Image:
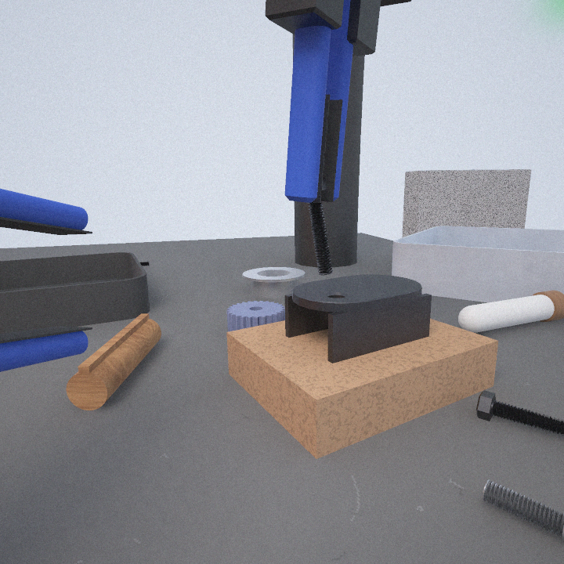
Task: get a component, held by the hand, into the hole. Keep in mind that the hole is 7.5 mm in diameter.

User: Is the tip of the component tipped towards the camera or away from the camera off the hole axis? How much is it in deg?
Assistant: Away, 3°

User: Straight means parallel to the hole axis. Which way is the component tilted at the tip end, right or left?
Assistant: Right

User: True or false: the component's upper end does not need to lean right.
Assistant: false

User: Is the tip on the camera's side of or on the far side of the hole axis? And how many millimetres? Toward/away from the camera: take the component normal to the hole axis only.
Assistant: Far side, 2 mm
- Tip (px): (325, 273)
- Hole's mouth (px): (336, 295)
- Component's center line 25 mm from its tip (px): (316, 211)
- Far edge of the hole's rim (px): (336, 292)
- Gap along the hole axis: 9 mm
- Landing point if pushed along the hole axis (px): (325, 293)
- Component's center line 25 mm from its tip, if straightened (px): (326, 210)
